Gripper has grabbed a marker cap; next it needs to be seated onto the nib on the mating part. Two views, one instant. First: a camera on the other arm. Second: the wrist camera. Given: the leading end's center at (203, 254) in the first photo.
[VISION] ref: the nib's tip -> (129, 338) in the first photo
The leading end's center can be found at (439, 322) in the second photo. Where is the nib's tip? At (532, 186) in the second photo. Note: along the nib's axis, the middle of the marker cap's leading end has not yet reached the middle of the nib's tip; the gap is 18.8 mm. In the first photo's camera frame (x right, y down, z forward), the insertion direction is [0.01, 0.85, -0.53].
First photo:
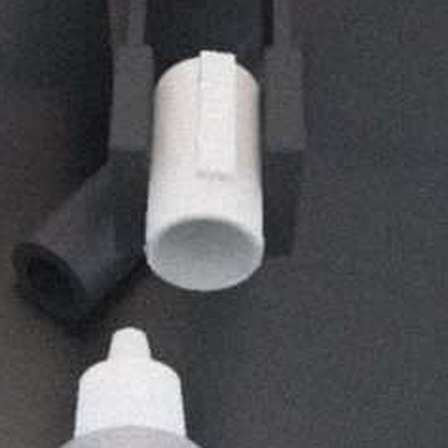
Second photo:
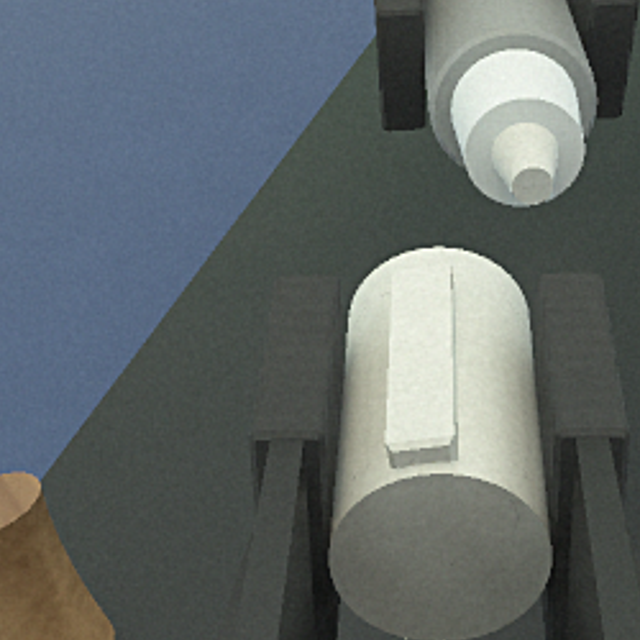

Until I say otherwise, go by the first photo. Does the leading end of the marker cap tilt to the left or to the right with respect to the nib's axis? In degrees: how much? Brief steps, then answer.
Leading end at (203, 254)
30 mm back along its center line: (206, 116)
If it were straight, that would be at (196, 113)
The difference has a component of 9.8 px to the right
At about 6.03 px/mm, that's 9.8 / 6.03 = 1.6 mm
Its tail end leans asin(1.6 / 30) = 3° that way, so its leading end points to the left
Final answer: left, 3 degrees
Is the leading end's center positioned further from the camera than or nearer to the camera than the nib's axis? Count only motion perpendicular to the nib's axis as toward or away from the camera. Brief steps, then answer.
The first photo: leading end at (203, 254), nib at (129, 338)
The second photo: leading end at (439, 322), nib at (532, 186)
Let g be the gap along the axis, d the offset away from the first photo's camera, and s the offset to the right in the first photo
s ≈ 11.2 mm
In the first photo it looks 12.7 mm out along the axis: 0.81 g - 0.58 d + 0.02 s = 12.7
In the second photo it looks 11.0 mm out along the axis: 0.48 g + 0.85 d - 0.21 s = 11.0
Solving: g = 19.0 mm, d = 5.0 mm
Final answer: further
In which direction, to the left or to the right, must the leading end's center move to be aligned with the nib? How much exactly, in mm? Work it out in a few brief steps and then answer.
Leading end at (203, 254), nib at (129, 338)
Gap along the axis ≈ 18.8 mm
Pushed straight on, it lands at (209, 356)
Its miss has a component of 79.1 px to the right
Scale that way ≈ 7.06 px/mm
Offset = 79.1 / 7.06 = 11.2 mm
Final answer: left, 11.2 mm
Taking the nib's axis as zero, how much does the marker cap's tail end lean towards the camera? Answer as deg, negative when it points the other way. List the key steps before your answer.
Leading end at (203, 254)
30 mm back along its center line: (206, 116)
If it were straight, that would be at (196, 113)
The difference has a component of 2.9 px further from the camera
At about 4.5 px/mm, that's 2.9 / 4.5 = 0.6 mm
Its tail end leans asin(0.6 / 30) = 1° that way, so its leading end points nearer to the camera
Final answer: -1
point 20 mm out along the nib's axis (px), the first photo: (128, 228)
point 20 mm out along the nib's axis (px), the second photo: (555, 282)
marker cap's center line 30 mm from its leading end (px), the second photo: (440, 528)
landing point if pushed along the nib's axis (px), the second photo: (429, 229)
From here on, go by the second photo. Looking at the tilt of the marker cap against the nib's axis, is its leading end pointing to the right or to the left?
right
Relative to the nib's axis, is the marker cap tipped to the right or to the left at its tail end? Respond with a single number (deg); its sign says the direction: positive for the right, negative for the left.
-3
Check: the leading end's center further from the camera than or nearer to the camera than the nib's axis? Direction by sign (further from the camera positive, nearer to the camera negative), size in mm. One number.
3.2
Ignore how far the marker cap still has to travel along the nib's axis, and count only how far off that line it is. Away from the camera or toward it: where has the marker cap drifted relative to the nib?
Away from it
